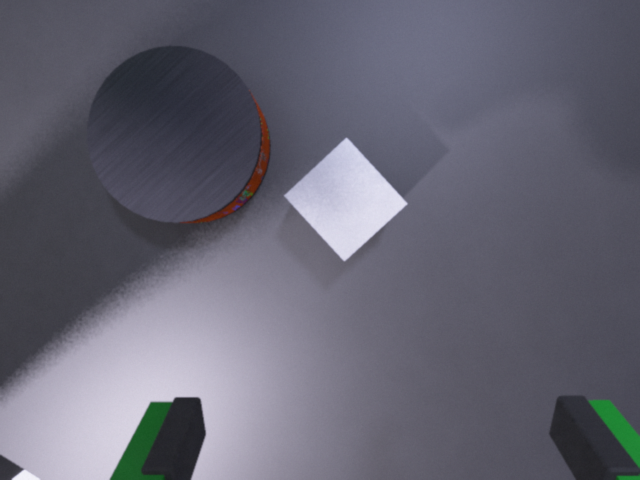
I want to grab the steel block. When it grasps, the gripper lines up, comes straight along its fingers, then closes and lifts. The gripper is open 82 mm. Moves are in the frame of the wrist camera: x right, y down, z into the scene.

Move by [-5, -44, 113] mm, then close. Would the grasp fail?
Yes
